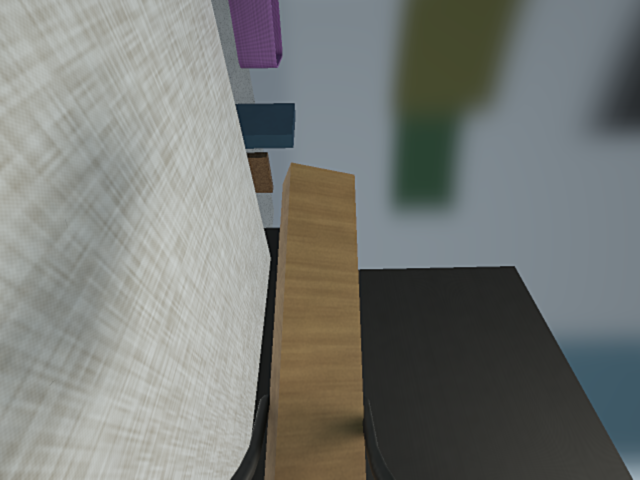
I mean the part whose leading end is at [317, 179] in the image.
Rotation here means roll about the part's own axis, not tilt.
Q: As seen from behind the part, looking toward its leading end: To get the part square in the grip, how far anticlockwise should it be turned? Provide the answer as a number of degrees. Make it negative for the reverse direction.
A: 18
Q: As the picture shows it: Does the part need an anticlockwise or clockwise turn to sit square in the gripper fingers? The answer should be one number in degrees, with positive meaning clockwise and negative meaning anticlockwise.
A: -18
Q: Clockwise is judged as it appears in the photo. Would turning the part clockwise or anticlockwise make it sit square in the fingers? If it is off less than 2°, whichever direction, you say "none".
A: Anticlockwise
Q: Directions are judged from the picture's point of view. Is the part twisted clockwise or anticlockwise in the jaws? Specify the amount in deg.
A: Clockwise, 18°
